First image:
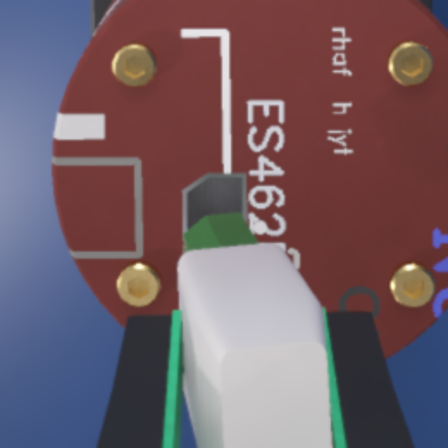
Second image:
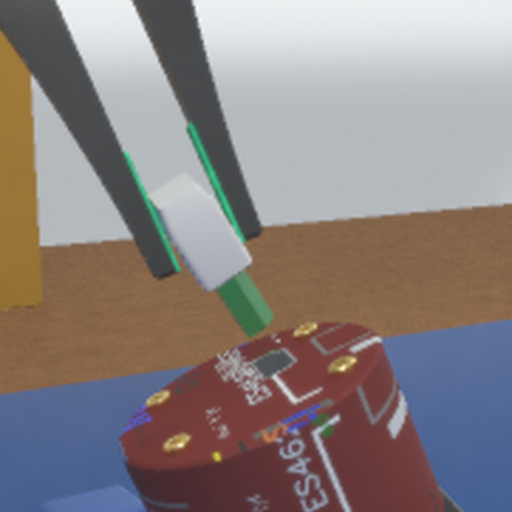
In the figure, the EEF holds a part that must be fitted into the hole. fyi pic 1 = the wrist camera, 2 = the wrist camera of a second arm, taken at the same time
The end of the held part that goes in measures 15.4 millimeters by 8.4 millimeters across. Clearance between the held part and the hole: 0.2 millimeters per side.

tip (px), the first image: (213, 269)
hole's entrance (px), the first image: (214, 226)
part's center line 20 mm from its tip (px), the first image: (238, 328)
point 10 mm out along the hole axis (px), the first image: (214, 258)
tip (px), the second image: (255, 319)
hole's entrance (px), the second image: (273, 363)
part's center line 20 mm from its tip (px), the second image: (216, 258)
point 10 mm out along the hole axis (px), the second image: (259, 329)
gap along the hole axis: 13 mm
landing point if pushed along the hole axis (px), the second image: (273, 362)
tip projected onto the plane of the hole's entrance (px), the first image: (214, 227)
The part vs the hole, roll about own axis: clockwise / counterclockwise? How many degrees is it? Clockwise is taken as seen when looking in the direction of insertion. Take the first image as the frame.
1° counterclockwise
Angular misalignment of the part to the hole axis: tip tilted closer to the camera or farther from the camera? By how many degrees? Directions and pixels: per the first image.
9° farther
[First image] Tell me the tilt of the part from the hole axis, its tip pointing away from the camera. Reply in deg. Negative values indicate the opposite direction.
+9
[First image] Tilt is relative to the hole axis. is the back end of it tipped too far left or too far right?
right
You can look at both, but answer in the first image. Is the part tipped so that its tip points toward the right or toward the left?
Its tip points toward the left.
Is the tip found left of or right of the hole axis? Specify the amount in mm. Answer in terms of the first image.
0 mm
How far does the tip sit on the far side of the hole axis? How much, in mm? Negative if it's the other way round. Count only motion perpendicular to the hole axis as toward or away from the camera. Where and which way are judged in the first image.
0
